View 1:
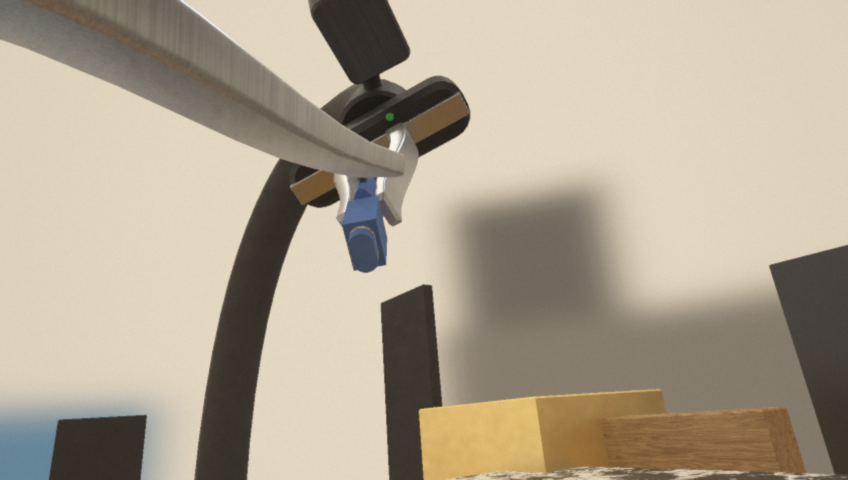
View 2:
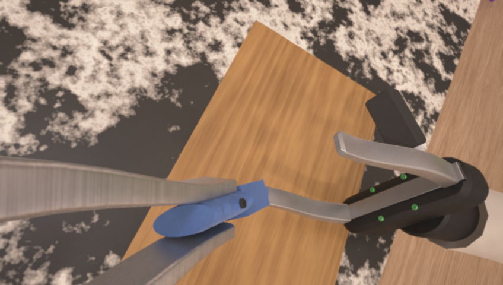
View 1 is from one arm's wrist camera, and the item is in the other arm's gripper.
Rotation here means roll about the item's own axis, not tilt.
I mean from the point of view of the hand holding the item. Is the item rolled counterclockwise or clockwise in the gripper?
Counterclockwise
